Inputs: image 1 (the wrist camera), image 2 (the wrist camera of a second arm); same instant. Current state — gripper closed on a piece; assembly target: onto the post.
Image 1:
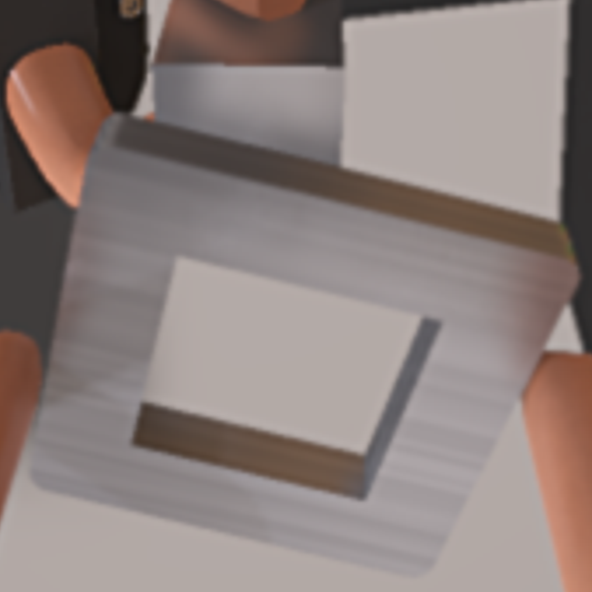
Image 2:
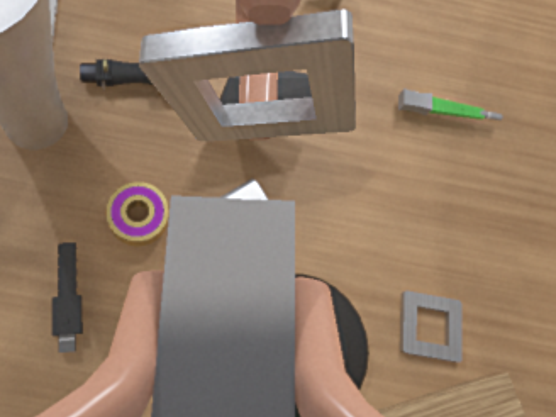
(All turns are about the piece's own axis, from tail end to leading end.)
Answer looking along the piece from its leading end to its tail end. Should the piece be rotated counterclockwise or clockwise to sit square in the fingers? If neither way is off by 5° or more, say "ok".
Clockwise

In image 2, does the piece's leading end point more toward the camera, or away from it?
Toward

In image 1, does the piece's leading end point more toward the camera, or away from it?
Away
